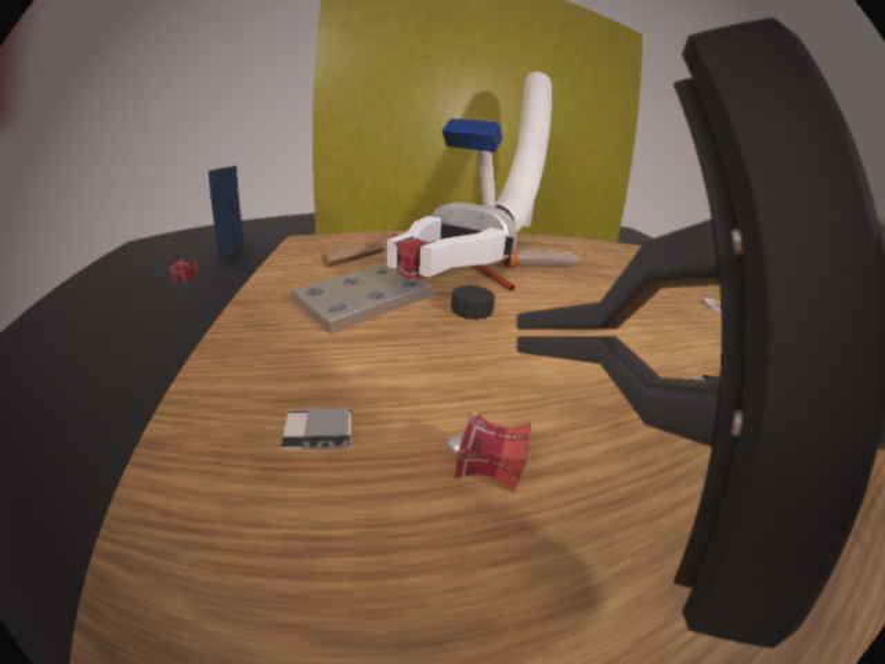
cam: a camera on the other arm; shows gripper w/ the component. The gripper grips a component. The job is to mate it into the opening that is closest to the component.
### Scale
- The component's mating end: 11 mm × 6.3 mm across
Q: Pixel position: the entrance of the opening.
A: [409, 284]

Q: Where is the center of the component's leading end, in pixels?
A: [412, 279]

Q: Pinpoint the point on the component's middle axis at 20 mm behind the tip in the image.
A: [413, 255]

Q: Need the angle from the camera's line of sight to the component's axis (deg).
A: 68°

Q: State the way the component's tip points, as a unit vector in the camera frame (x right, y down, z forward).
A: [-0.06, 0.85, 0.52]

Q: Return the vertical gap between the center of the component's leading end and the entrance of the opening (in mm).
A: 5 mm

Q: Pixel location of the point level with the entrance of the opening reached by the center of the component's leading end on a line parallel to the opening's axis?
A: [412, 285]

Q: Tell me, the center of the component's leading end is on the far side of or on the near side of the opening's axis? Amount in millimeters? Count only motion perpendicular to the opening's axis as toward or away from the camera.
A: Unclear from this view: somewhere between 8 mm to the near side and 5 mm to the far side. A closer look or another angle would help.

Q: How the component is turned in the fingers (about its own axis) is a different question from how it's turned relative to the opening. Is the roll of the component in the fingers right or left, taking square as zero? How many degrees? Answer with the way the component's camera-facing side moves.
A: Hard to tell from this view: probably between 39° left and 8° right. I'd look again from closer, or from another side.

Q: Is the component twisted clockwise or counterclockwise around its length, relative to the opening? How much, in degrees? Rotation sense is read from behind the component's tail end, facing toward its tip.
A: Can't tell exactly from this view: somewhere between 6° clockwise and 41° counterclockwise. I'd look again from closer, or from another side.
